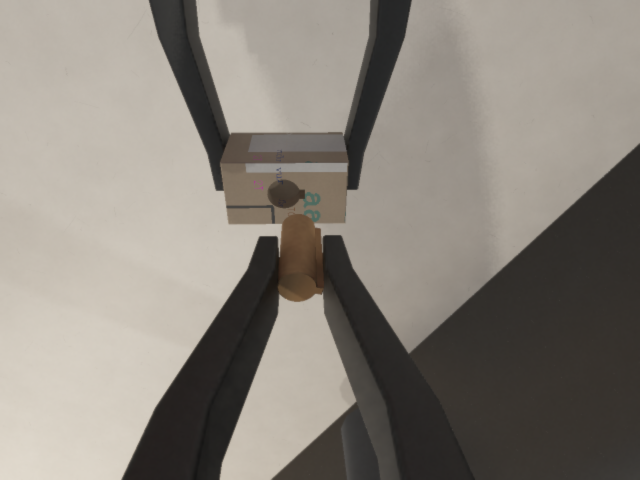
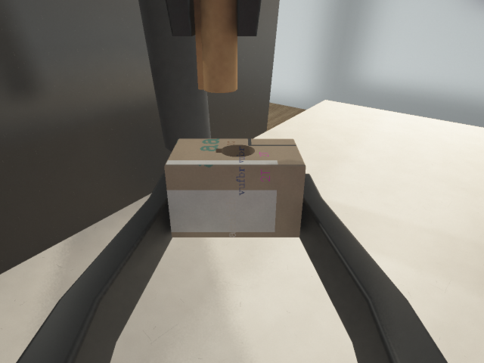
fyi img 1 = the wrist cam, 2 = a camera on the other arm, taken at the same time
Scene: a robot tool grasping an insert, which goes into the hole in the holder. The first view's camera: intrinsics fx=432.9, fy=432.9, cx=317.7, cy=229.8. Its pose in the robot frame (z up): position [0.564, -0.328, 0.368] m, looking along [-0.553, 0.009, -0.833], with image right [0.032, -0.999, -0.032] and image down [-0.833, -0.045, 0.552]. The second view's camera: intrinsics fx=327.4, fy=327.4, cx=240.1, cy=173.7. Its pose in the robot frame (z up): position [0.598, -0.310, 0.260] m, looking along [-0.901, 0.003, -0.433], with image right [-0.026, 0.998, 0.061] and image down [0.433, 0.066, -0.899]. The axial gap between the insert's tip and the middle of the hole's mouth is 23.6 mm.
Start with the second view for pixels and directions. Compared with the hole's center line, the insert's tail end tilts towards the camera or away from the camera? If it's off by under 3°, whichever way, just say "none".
none
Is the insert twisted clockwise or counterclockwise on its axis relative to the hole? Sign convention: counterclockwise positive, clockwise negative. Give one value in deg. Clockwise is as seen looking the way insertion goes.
-13
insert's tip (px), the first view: (298, 227)
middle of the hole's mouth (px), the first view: (283, 194)
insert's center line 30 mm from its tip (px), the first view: (297, 281)
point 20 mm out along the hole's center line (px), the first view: (281, 220)
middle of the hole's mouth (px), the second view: (237, 150)
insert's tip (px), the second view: (220, 89)
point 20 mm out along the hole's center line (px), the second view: (237, 100)
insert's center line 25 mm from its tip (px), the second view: (218, 14)
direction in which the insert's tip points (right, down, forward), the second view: [0.00, 0.91, 0.42]
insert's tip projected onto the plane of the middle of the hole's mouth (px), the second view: (222, 149)
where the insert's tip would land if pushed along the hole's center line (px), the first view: (298, 195)
